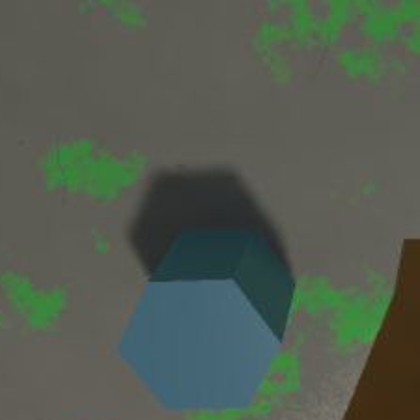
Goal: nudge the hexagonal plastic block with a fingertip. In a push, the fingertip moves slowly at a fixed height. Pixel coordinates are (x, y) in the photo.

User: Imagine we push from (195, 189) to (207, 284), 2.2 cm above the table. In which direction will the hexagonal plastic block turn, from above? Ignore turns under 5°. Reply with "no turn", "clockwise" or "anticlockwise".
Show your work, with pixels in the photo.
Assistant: In the photo, it goes mostly down.
The center of mass is at (212, 313). Projected to the push's height, it's at (211, 317).
The push's line passes through the center of mass.
Pushing down, through the center of mass, slides it with almost no turn.
Answer: no turn
